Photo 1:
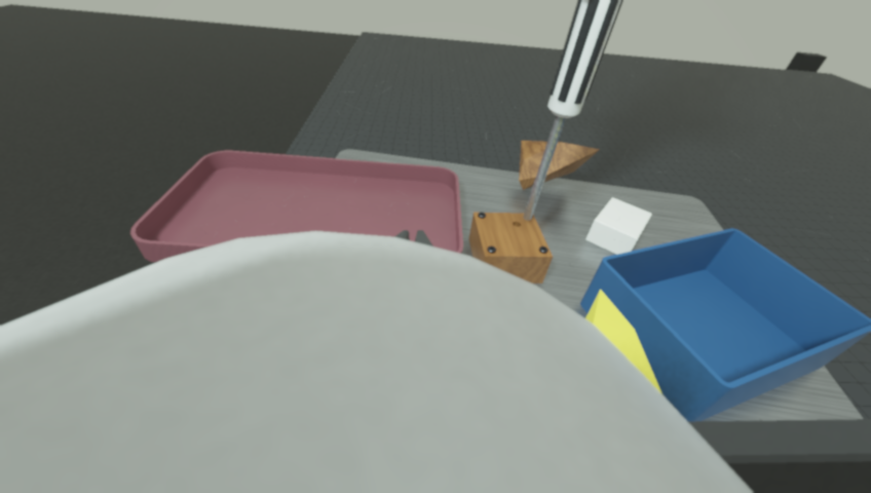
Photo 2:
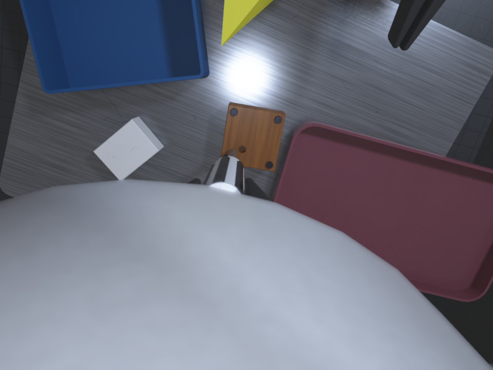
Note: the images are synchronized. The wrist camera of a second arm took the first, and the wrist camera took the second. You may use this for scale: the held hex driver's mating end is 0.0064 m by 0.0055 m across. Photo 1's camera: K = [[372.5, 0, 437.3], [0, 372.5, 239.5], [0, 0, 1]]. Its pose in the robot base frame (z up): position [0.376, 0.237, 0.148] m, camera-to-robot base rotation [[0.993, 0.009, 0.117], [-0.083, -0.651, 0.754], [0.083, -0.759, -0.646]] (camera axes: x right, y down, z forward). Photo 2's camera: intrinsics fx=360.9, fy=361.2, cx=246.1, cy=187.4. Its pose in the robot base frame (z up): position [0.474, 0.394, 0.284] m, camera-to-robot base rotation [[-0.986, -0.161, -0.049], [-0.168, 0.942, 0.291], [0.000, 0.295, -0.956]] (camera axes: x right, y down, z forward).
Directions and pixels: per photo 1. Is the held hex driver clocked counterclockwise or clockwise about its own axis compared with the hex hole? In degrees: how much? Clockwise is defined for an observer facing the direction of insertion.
Hard to tell from this view: somewhere between 8° clockwise and 24° counterclockwise. A closer look or another angle would help.
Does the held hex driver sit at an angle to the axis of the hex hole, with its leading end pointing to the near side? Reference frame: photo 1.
No
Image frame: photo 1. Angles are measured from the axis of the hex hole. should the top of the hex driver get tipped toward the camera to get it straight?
no
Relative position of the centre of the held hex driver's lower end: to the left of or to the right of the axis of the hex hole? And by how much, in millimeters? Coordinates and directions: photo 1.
6 mm right
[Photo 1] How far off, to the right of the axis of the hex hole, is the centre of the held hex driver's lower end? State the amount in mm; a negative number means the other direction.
6
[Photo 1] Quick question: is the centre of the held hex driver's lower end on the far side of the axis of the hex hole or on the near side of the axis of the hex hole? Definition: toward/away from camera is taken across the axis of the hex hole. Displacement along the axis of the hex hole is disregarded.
Far side
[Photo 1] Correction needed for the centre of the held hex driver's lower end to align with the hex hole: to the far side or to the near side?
Near side
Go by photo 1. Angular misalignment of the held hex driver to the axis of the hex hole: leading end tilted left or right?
Left
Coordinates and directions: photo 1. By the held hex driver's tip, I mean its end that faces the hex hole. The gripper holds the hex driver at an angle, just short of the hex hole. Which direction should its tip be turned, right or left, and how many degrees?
Right, 2 degrees
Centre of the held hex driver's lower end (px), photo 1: [526, 218]
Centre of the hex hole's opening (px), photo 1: [516, 224]
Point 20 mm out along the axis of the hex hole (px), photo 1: [522, 202]
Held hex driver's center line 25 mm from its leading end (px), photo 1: [535, 191]
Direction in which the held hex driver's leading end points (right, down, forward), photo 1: [-0.09, 0.72, 0.69]
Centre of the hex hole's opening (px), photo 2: [242, 149]
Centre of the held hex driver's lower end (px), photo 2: [232, 151]
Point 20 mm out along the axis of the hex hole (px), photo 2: [241, 154]
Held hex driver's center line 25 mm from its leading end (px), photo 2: [231, 156]
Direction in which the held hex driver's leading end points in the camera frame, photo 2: [-0.01, -0.24, 0.97]
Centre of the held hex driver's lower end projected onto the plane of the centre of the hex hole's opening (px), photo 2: [232, 150]
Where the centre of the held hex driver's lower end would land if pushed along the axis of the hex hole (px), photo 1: [525, 222]
